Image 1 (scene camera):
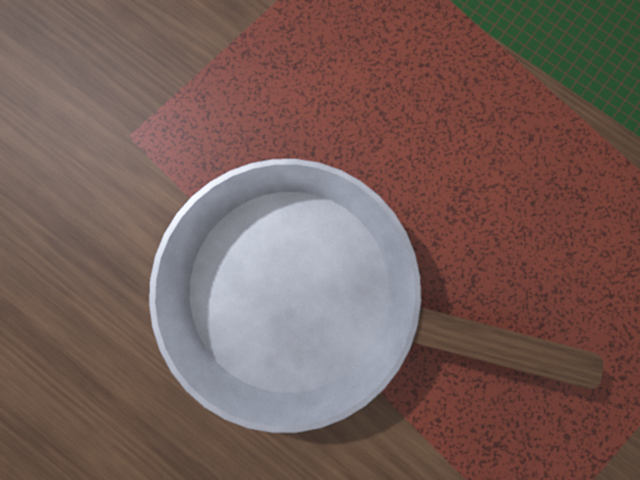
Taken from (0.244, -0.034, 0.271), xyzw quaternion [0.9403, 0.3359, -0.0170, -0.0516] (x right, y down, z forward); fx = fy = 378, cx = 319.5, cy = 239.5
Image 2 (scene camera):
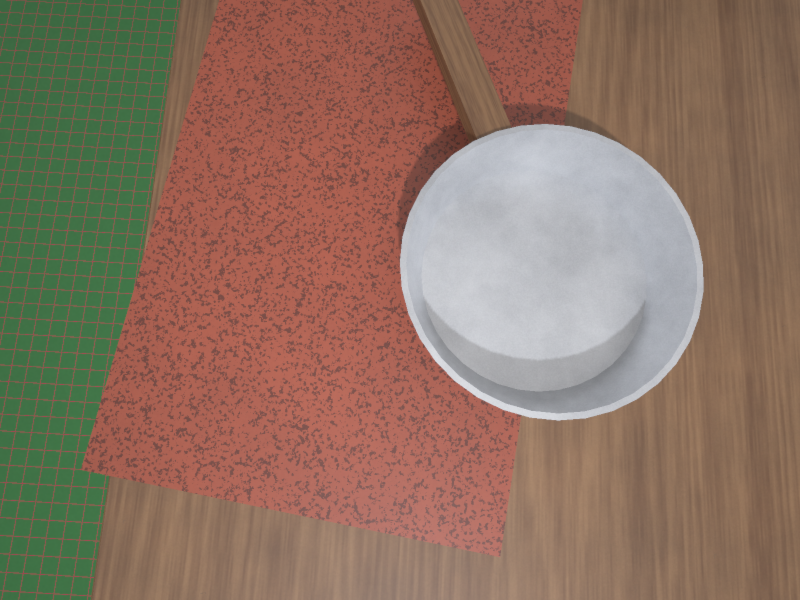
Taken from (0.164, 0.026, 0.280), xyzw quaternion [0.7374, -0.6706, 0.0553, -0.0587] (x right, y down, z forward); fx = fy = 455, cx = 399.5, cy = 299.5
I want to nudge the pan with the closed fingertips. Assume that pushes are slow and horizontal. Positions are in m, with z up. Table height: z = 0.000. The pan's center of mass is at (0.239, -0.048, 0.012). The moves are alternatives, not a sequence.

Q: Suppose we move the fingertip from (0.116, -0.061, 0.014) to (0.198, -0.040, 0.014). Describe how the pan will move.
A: It slides, and turns clockwise by about 5° (seen from above).

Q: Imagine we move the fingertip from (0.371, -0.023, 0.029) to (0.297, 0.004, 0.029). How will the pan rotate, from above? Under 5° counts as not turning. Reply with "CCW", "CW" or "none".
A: CCW

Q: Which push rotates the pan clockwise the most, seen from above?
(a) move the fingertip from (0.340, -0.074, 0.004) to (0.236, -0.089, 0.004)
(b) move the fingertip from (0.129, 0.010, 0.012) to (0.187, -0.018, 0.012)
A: (a)
